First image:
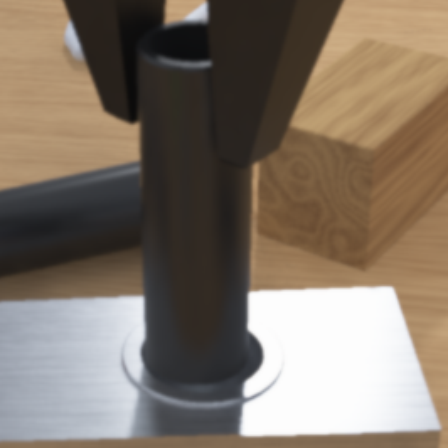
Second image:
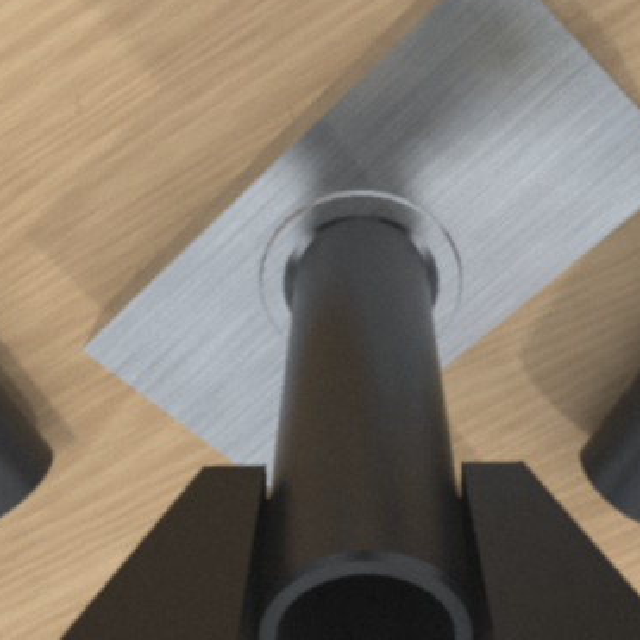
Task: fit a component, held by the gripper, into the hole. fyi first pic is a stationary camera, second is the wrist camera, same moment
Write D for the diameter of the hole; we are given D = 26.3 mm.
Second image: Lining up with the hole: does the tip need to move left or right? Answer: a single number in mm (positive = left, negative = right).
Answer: 0.1
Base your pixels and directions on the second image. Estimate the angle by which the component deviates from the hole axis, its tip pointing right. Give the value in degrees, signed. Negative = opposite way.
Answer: 0.0
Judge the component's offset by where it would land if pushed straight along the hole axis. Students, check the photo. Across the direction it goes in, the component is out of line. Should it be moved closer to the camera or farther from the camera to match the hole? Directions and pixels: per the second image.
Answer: Farther
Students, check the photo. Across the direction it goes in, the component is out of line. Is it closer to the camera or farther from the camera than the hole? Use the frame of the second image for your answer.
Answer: Closer
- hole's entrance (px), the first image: [202, 352]
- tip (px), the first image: [196, 352]
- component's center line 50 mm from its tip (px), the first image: [196, 145]
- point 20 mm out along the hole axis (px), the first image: [202, 274]
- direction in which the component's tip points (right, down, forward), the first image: [0.09, 0.85, 0.52]
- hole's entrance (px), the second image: [361, 285]
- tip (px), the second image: [361, 279]
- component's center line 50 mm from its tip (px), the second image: [364, 484]
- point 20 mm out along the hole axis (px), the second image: [361, 351]
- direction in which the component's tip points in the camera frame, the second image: [-0.02, -0.43, 0.90]
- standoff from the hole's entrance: 1.1 mm
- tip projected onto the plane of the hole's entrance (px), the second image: [361, 276]
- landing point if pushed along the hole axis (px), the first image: [196, 356]
